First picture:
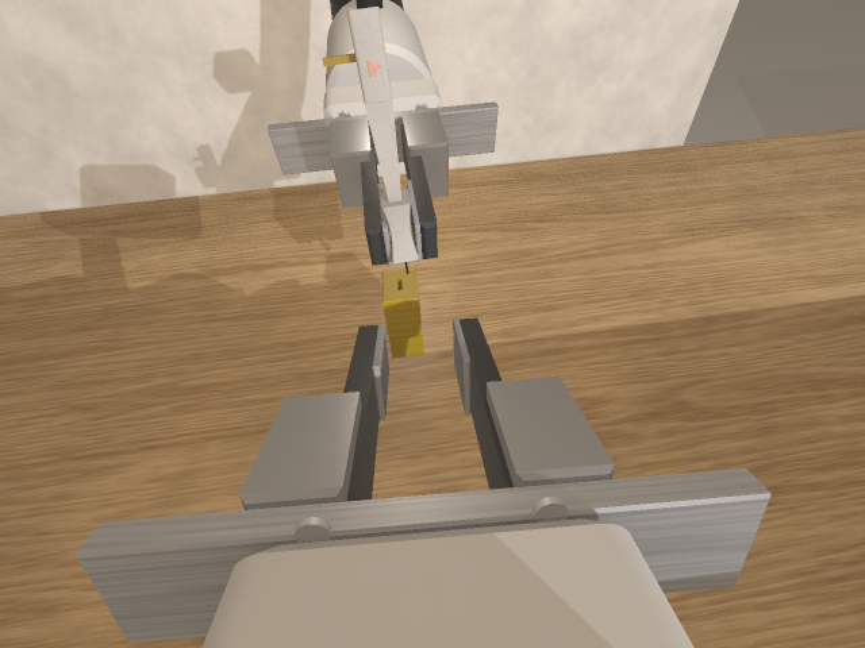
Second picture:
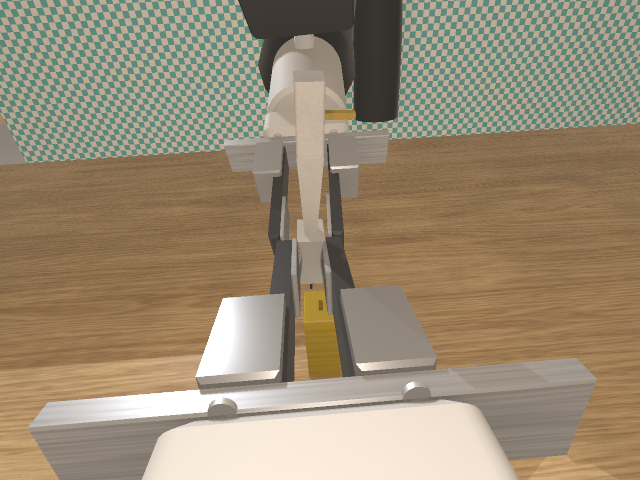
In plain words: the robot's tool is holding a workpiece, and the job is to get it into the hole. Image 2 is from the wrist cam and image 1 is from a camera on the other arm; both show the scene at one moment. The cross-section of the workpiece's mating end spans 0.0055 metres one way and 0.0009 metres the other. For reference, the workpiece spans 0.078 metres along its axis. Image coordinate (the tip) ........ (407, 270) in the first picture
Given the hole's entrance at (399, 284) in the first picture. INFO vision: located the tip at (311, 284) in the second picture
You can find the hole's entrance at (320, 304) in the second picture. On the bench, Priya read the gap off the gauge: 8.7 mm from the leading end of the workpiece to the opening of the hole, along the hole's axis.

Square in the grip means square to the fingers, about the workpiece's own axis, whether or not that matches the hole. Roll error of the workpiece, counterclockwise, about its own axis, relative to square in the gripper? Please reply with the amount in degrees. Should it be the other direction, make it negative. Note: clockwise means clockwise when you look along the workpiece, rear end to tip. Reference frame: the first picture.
0
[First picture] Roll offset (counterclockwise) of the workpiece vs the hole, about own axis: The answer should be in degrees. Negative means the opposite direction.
2
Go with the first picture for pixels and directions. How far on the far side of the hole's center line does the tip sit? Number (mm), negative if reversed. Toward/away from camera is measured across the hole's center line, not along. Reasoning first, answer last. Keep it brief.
The first picture: tip at (407, 270), hole at (399, 284)
The second picture: tip at (311, 284), hole at (320, 304)
Let g be the gap along the axis, d the offset away from the first picture's camera, and s the offset to the right in the first picture
s ≈ 3.4 mm
In the first picture it looks 4.8 mm out along the axis: 0.77 g + 0.64 d - 0.01 s = 4.8
In the second picture it looks 8.3 mm out along the axis: 0.74 g - 0.67 d - 0.01 s = 8.3
Solving: g = 8.7 mm, d = -2.9 mm
So: -2.9
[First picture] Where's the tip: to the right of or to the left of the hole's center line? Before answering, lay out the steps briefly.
Tip at (407, 270), hole at (399, 284)
Gap along the axis ≈ 8.7 mm
Pushed straight in, it lands at (409, 288)
Its miss has a component of 8.8 px right
Scale that way ≈ 2.57 px/mm
Offset = 8.8 / 2.57 = 3.4 mm
So: right
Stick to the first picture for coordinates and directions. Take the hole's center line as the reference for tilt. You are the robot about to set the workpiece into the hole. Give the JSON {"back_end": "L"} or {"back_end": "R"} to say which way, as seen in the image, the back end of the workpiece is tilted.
{"back_end": "L"}
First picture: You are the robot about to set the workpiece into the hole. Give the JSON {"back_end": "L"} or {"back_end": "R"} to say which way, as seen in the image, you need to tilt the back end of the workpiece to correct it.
{"back_end": "R"}
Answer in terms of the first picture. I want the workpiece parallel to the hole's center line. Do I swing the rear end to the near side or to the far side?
near side
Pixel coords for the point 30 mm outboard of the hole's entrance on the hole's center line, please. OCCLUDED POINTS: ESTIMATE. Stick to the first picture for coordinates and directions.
(391, 216)
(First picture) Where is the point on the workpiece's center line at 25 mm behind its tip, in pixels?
(396, 206)
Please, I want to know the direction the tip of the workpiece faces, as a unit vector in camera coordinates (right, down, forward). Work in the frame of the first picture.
[0.11, 0.78, 0.62]
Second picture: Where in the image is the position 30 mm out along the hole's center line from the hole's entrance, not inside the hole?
(317, 242)
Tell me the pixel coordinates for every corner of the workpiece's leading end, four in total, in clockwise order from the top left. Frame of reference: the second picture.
(309, 279), (311, 279), (312, 289), (310, 289)
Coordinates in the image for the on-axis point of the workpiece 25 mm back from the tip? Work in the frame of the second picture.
(310, 236)
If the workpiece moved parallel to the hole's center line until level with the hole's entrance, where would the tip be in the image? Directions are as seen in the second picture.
(312, 300)
